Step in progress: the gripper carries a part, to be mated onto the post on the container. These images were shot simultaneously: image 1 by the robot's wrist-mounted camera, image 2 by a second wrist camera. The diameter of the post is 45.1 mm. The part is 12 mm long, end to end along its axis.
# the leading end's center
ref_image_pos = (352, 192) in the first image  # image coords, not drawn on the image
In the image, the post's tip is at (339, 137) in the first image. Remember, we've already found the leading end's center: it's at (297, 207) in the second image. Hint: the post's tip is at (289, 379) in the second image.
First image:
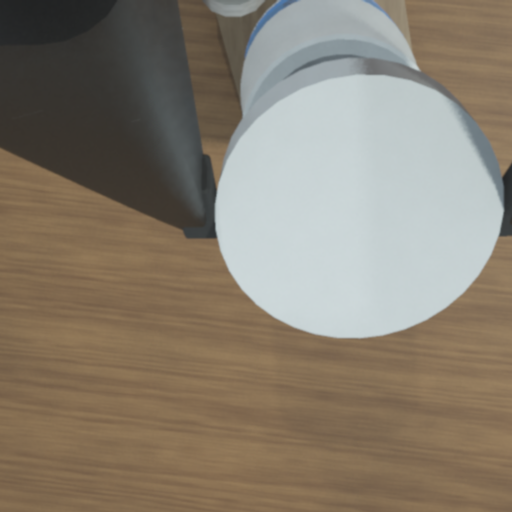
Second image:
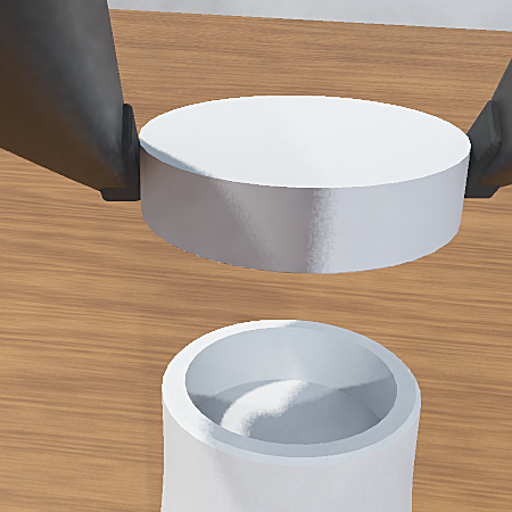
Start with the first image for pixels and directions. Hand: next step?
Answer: It's lined up and straight, so guide it straight on.

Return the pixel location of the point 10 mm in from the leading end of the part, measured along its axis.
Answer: (356, 214)

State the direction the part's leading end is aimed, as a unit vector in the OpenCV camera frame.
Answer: [0.02, -0.50, 0.86]

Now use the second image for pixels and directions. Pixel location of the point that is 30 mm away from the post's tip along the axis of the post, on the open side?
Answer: (296, 221)

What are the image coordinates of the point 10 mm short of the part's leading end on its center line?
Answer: (300, 146)

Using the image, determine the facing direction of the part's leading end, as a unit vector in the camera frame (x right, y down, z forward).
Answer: [0.01, 0.91, 0.41]

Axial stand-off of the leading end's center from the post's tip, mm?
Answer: 32 mm

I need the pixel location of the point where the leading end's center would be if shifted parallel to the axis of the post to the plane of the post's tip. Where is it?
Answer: (290, 379)

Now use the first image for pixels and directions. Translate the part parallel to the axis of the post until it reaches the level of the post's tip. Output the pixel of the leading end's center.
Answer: (338, 137)
